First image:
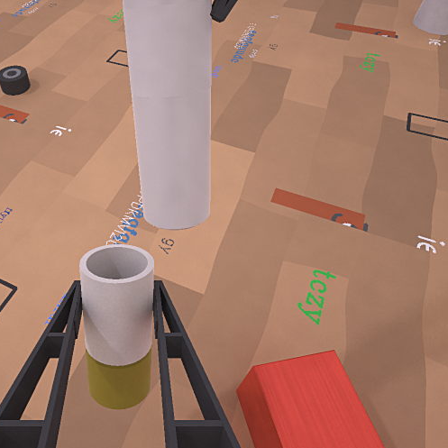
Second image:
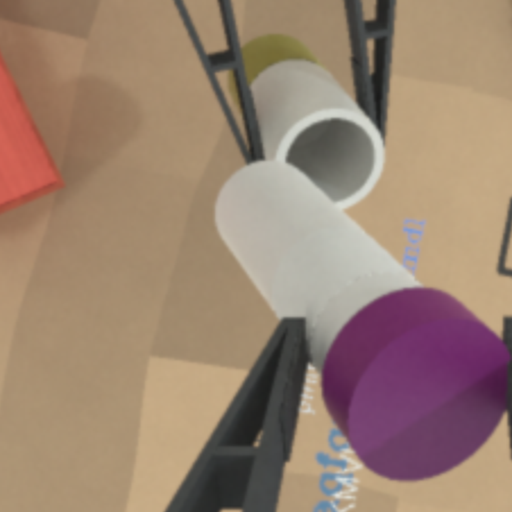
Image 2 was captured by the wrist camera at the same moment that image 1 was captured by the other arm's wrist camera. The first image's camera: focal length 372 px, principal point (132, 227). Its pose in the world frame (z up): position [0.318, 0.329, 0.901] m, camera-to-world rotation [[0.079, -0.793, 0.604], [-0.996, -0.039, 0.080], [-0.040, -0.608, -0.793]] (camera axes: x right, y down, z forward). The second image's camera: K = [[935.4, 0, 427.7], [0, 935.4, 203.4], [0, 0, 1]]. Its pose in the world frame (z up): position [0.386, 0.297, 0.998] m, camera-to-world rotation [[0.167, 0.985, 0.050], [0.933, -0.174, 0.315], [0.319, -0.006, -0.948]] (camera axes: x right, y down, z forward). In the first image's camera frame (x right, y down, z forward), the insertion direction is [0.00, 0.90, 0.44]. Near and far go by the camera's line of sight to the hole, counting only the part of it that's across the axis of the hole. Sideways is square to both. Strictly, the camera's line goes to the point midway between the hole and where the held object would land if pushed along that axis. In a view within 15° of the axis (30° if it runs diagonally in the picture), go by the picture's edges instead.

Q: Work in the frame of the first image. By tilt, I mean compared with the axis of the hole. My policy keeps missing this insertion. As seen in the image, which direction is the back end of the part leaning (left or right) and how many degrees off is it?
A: Left, 6 degrees
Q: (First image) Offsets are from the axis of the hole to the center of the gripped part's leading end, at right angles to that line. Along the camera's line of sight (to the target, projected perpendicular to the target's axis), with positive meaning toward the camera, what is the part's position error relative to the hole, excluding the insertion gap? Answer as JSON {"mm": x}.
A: {"mm": 3}
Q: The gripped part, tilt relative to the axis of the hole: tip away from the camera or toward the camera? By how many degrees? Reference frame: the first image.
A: away, 5°
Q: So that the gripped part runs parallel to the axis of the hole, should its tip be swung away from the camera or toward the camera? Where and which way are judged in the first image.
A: toward
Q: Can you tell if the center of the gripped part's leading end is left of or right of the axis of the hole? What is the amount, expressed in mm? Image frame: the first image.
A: right, 19 mm
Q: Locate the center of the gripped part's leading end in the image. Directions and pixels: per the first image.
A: (176, 214)
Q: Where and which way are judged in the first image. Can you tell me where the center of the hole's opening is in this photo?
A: (116, 261)
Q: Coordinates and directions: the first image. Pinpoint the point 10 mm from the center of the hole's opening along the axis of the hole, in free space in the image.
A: (116, 235)
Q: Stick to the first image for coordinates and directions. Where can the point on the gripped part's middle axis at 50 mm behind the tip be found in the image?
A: (168, 31)
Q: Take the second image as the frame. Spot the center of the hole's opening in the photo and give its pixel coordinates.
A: (330, 161)
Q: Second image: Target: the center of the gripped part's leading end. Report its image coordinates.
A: (264, 207)
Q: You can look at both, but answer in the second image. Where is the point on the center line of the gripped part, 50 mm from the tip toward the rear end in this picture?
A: (361, 318)
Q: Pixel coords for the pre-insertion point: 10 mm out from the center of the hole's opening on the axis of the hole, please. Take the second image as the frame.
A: (343, 180)
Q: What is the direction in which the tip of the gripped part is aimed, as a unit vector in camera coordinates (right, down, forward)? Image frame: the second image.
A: [-0.44, -0.34, 0.83]
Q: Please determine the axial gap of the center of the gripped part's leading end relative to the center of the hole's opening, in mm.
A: 19 mm
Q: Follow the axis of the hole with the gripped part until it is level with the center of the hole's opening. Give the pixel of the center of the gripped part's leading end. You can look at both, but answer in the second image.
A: (245, 168)
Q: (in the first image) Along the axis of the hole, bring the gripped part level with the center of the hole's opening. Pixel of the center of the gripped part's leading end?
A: (173, 267)
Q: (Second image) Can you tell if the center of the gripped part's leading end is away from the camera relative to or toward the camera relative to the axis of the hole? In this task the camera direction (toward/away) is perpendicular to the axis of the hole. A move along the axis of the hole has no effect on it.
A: toward
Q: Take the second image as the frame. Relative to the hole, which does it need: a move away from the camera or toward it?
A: away
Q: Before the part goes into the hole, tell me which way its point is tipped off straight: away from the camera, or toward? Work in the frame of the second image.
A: Away
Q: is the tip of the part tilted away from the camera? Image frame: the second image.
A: yes
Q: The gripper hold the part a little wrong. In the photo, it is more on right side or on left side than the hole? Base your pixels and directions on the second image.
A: Left side
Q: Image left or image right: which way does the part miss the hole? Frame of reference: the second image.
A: Image left
